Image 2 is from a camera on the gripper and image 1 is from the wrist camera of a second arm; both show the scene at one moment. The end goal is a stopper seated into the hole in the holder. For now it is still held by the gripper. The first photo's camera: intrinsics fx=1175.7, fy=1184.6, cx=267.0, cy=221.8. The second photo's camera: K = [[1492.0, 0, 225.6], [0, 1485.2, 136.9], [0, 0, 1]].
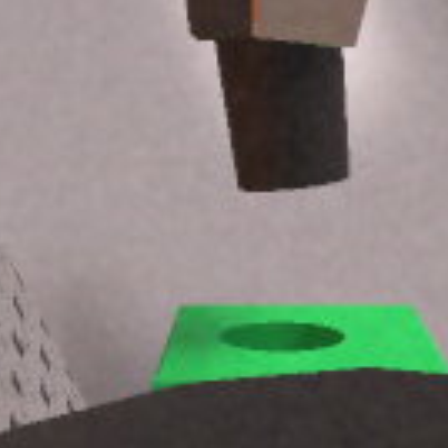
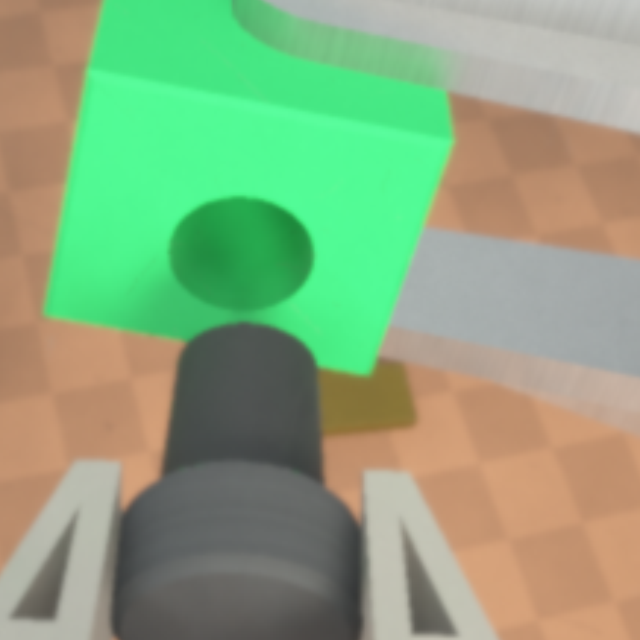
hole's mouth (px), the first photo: (281, 336)
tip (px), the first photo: (293, 182)
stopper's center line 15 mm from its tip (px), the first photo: (280, 53)
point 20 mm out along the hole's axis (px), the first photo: (282, 169)
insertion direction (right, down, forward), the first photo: [0.00, 0.99, 0.14]
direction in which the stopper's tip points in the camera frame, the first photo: [0.11, 0.98, 0.16]
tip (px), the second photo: (247, 370)
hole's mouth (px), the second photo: (241, 255)
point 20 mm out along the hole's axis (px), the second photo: (233, 388)
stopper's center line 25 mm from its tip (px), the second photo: (236, 607)
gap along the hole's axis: 18.7 mm
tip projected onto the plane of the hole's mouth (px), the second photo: (252, 246)
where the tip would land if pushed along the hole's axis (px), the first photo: (293, 337)

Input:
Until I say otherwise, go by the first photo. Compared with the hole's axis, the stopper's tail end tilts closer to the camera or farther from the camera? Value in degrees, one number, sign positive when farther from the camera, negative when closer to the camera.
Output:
-1

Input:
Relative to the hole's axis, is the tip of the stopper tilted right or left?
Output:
right

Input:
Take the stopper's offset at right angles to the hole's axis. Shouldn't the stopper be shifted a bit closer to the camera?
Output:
No
